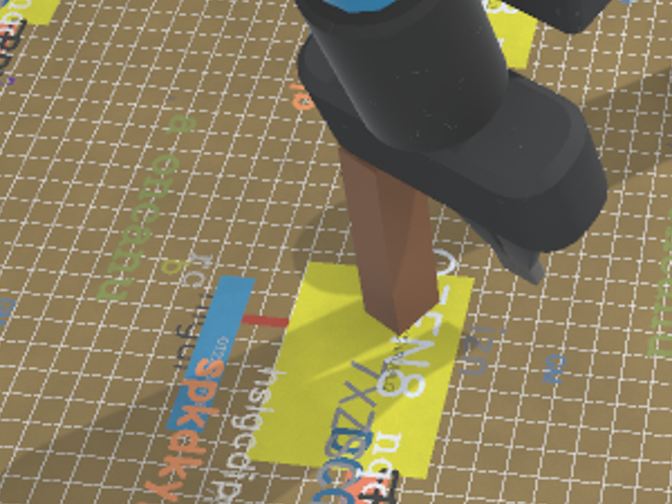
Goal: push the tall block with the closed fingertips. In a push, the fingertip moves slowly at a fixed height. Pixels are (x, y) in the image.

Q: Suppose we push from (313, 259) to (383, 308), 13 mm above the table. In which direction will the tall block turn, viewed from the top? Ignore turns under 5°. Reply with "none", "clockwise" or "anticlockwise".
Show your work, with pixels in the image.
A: In the image, it goes mostly right.
The center of mass is at (391, 229). Projected to the push's height, it's at (399, 288).
The push's line passes below the center of mass.
Pushing right, below the center of mass, turns it counterclockwise.
Answer: anticlockwise
